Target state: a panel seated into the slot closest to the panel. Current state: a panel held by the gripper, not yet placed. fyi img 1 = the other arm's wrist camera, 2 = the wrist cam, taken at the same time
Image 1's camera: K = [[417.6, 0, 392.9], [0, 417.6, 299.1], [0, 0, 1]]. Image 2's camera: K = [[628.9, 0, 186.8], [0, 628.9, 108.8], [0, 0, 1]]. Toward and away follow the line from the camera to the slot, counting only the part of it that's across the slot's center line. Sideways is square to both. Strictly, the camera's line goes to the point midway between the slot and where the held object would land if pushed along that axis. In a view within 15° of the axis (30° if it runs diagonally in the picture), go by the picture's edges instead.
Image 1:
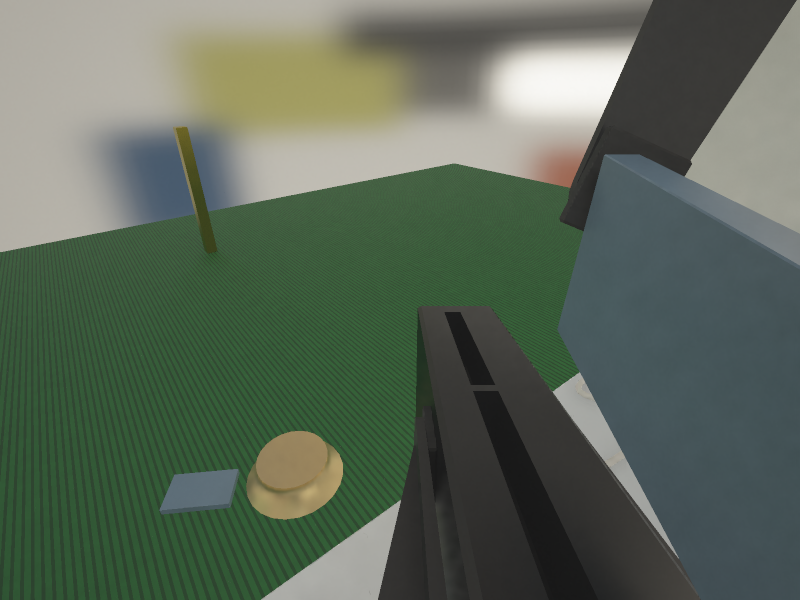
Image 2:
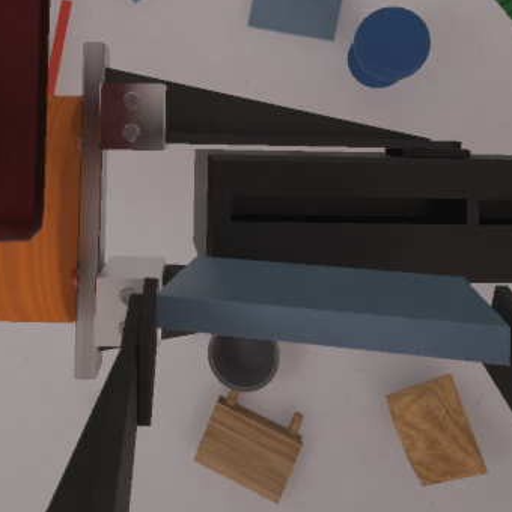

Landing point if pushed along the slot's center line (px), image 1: [623, 511]
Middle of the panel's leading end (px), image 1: [636, 444]
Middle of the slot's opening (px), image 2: [349, 210]

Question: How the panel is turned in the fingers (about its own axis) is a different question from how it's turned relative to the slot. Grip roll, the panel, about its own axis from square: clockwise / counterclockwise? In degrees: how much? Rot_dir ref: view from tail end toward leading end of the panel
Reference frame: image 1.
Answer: Clockwise, 1°

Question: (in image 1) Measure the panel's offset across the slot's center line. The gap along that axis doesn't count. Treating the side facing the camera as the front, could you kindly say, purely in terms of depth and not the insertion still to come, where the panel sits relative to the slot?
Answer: In front of it

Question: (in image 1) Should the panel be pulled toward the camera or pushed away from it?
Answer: pushed

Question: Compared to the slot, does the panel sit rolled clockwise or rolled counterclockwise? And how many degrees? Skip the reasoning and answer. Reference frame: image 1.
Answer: Clockwise, 1°
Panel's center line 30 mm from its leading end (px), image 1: [719, 273]
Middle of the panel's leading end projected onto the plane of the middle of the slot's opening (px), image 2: [309, 267]
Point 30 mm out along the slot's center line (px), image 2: [395, 227]
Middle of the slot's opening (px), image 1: [519, 470]

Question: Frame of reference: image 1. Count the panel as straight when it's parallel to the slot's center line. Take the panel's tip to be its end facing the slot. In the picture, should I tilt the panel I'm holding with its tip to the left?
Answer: No

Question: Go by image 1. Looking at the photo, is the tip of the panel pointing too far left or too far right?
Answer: It's pointing too far left.
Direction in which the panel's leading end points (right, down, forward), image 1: [-0.01, 0.85, 0.53]
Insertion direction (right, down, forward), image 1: [0.00, 0.96, 0.29]

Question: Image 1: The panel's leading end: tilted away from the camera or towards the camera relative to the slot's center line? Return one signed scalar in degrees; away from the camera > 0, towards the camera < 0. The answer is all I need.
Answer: 13
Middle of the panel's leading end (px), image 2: [323, 279]
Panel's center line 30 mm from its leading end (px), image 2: [322, 317]

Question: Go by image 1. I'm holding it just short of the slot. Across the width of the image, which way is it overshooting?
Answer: To the right.

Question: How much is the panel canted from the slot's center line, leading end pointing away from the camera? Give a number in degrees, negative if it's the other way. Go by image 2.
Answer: 13

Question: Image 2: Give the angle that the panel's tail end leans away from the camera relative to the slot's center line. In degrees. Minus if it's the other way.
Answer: -13
